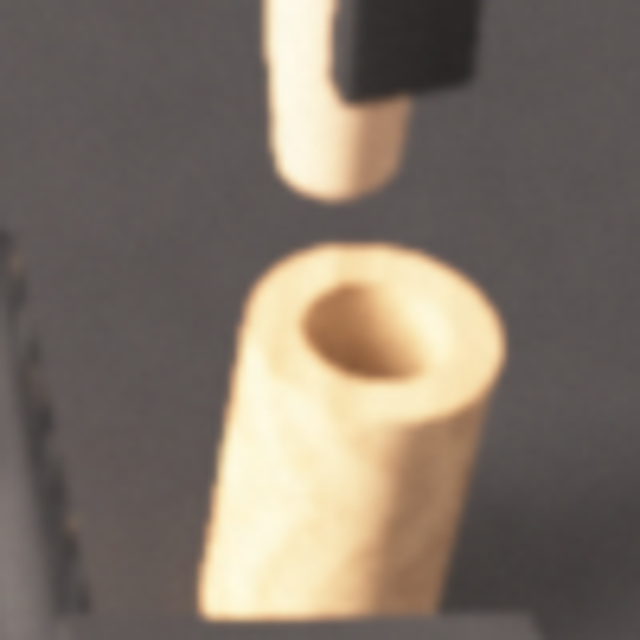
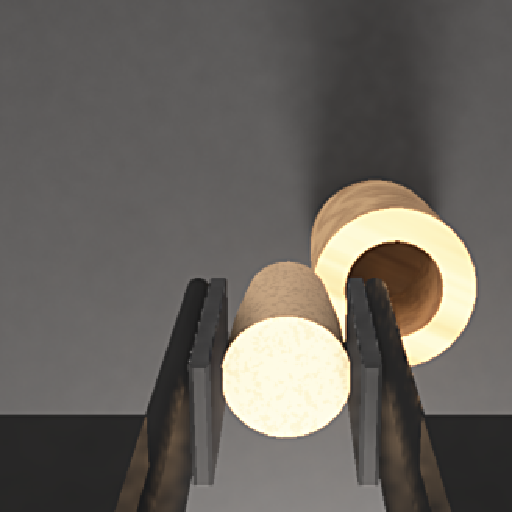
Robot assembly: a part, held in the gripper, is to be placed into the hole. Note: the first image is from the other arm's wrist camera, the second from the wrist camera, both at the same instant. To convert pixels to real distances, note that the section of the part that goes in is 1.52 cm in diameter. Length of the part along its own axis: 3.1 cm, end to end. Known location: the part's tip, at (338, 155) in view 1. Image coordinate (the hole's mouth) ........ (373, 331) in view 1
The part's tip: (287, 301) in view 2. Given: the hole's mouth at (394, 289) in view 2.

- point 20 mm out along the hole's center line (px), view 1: (402, 191)
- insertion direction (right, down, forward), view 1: [-0.01, 0.71, 0.71]
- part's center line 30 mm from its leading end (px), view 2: (286, 376)
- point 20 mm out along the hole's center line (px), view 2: (406, 318)
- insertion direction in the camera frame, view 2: [0.01, -0.25, 0.97]
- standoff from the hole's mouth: 10.2 mm
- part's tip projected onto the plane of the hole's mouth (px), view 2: (287, 287)
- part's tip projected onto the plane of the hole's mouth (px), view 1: (326, 225)
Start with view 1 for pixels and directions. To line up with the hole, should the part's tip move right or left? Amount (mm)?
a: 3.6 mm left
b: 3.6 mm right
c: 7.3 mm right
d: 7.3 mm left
c
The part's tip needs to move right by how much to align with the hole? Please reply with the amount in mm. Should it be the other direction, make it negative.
+7.3
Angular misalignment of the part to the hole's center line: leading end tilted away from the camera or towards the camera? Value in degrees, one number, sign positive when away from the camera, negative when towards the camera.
+3
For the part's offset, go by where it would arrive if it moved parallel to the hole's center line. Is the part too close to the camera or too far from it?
Too far
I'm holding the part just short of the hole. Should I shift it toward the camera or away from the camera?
I should shift it toward the camera.
